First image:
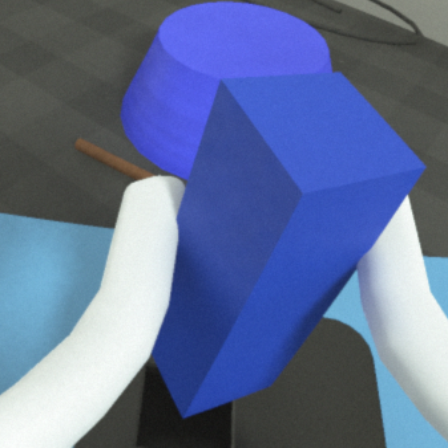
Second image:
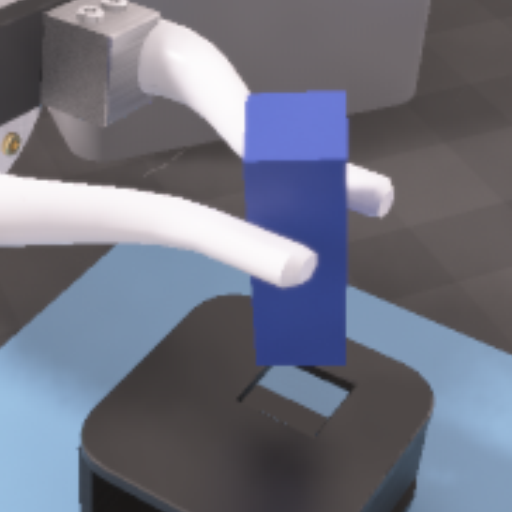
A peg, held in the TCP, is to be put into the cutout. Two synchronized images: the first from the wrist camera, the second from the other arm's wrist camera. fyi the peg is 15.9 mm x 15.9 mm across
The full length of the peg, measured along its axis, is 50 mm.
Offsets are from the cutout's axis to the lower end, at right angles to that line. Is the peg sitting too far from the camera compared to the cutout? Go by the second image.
No

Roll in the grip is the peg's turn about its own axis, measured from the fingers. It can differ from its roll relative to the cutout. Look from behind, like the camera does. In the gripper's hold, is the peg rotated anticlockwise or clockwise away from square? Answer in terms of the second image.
It's rotated anticlockwise by 30 degrees.

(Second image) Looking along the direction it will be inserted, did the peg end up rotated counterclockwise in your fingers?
Yes

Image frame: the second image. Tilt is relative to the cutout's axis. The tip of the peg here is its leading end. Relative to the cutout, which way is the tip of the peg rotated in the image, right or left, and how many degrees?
Right, 5 degrees

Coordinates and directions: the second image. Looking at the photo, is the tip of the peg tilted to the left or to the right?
To the right.

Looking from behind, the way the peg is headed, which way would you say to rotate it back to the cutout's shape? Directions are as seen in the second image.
Clockwise.

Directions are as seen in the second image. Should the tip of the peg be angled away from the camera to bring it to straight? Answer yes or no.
no
